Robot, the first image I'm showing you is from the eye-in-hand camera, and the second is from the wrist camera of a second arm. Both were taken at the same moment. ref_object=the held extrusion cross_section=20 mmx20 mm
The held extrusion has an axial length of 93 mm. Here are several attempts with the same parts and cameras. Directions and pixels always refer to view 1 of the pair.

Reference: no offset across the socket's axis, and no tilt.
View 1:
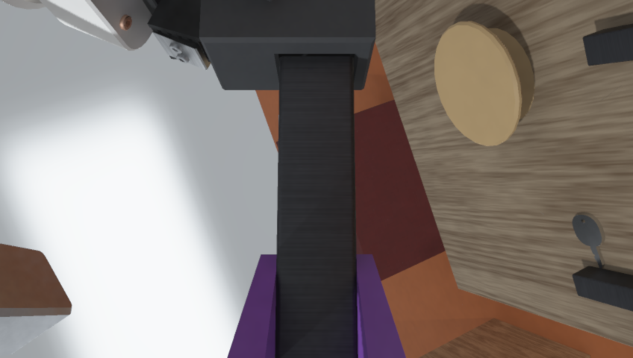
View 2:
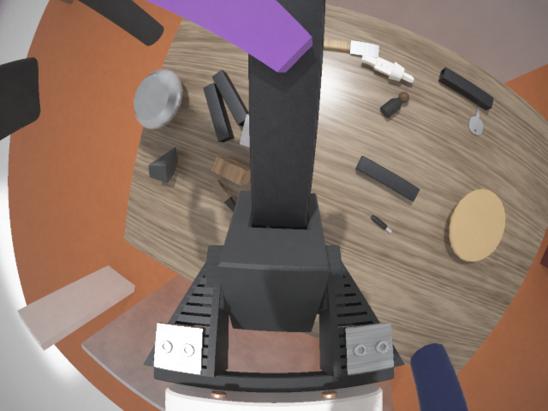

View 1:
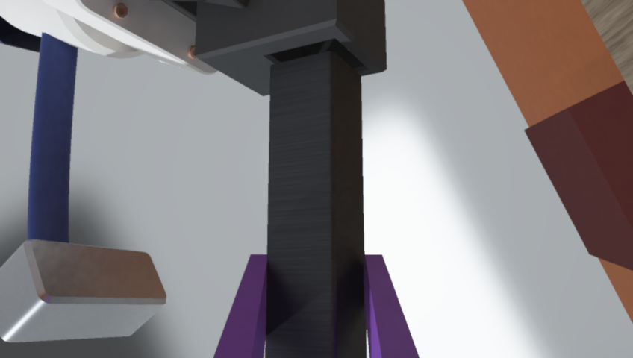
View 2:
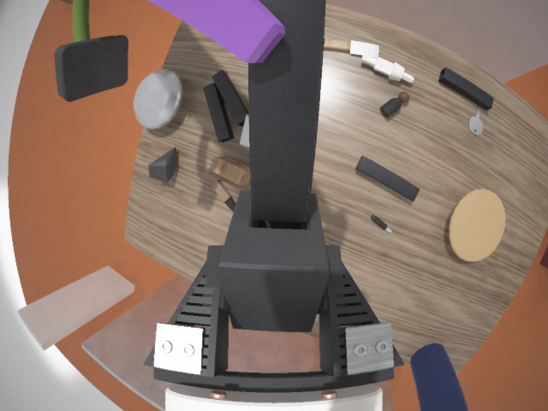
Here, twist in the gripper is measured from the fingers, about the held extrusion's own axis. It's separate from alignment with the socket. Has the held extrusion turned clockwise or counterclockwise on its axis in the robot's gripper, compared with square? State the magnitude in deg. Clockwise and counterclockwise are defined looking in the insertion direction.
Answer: 28° counterclockwise

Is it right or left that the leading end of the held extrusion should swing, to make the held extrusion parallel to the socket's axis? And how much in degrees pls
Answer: 0°

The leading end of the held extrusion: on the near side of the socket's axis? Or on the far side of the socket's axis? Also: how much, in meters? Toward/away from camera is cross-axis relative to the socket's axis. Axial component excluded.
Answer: 0.000 m

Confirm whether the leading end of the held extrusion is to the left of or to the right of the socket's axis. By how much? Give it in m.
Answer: 0.000 m

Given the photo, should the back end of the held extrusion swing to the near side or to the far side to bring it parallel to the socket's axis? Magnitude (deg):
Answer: 0°

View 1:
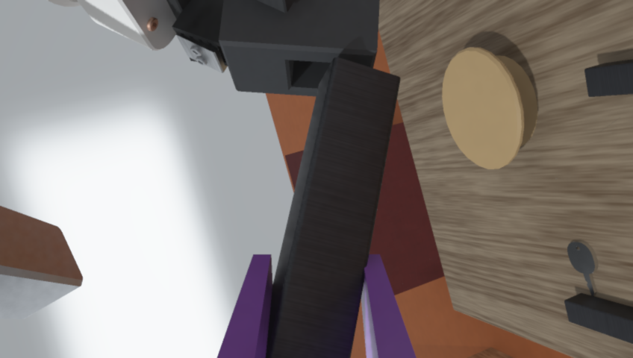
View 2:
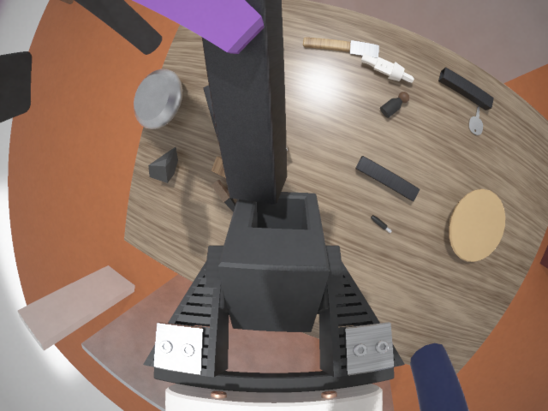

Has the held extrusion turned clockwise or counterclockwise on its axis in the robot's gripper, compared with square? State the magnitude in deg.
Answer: 14° clockwise

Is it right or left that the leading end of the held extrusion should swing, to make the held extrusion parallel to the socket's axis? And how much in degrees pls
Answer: 8° left

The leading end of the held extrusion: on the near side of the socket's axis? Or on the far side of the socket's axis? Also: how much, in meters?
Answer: 0.009 m to the near side

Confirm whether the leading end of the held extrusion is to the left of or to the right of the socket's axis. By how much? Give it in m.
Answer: 0.011 m right

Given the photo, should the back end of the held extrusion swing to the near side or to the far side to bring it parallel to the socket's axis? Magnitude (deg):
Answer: 4° to the far side

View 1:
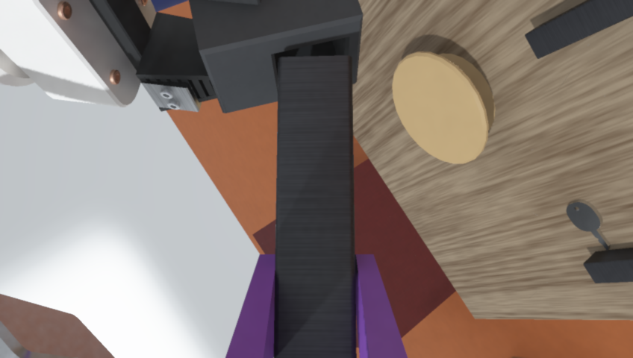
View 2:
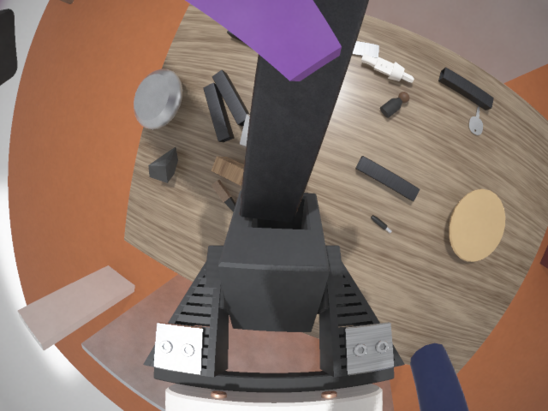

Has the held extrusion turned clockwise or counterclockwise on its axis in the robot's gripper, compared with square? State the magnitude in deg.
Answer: 3° counterclockwise

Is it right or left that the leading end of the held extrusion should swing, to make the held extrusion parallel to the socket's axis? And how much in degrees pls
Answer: 15° left

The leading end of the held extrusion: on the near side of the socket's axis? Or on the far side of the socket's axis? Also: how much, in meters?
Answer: 0.005 m to the near side

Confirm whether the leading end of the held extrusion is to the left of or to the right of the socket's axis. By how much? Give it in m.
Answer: 0.001 m right

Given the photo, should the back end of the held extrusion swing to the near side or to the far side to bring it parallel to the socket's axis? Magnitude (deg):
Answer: 7° to the near side
